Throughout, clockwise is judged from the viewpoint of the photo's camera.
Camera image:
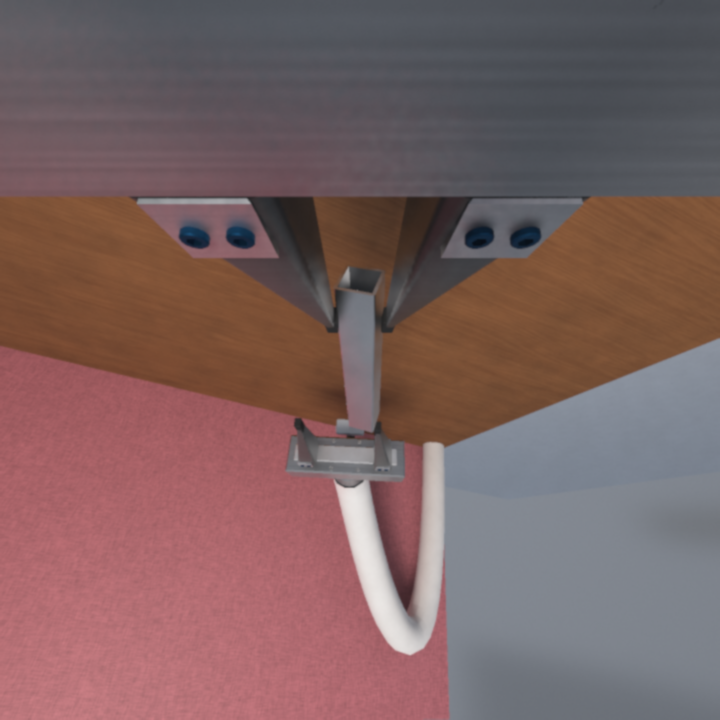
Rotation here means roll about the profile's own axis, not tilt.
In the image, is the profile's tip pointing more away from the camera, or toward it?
Away
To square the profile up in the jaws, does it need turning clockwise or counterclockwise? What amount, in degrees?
Counterclockwise, 17°
